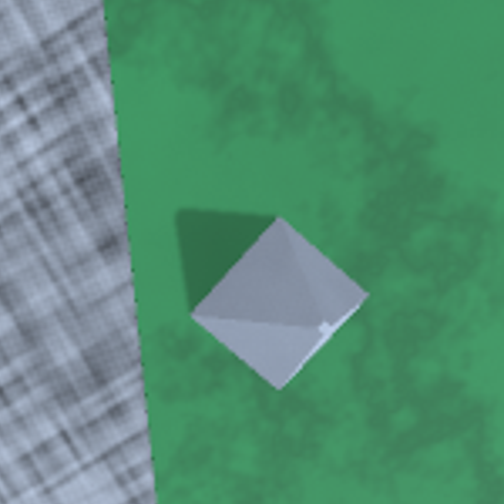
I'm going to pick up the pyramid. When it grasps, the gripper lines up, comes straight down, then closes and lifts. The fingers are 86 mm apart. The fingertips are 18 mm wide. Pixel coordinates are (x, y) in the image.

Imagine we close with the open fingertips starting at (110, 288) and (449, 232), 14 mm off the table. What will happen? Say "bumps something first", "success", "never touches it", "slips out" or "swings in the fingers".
slips out
